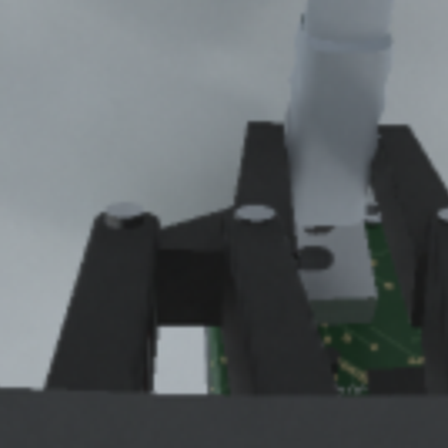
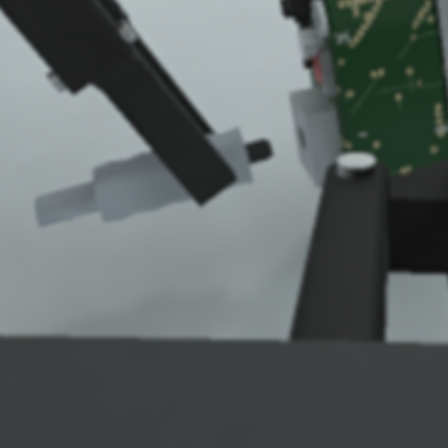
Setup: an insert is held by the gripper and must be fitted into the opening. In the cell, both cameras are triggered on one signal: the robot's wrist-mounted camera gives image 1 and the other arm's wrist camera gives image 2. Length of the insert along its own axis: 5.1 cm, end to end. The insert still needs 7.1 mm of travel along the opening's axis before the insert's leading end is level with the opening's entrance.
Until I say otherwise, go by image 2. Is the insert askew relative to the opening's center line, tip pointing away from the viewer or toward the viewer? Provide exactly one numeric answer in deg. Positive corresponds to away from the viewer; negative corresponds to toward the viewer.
-4

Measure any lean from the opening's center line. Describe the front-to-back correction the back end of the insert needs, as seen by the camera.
Leaning toward the camera

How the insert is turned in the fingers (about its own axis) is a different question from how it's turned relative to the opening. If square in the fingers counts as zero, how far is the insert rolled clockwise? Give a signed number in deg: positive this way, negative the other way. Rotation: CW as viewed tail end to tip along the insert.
-6

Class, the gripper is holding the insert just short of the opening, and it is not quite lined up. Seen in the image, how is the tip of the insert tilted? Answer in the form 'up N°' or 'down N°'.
up 3°

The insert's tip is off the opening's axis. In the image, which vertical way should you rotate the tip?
Down

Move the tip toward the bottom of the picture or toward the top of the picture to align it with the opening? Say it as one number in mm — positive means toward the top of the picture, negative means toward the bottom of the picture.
0.3

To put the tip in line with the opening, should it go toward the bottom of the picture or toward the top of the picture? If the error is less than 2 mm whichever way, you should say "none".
none

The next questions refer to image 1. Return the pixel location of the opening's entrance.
[313, 258]

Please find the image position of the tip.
[317, 227]

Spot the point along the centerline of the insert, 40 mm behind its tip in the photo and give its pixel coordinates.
[348, 19]

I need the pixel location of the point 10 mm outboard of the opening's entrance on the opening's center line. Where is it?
[317, 217]

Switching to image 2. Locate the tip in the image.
[271, 147]

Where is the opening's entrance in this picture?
[302, 139]

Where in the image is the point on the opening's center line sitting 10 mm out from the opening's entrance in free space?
[258, 149]

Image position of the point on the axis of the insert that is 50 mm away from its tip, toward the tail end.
[42, 210]

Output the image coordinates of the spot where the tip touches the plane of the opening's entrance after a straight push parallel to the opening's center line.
[302, 140]

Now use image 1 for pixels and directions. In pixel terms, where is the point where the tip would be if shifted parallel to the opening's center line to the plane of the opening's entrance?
[313, 256]
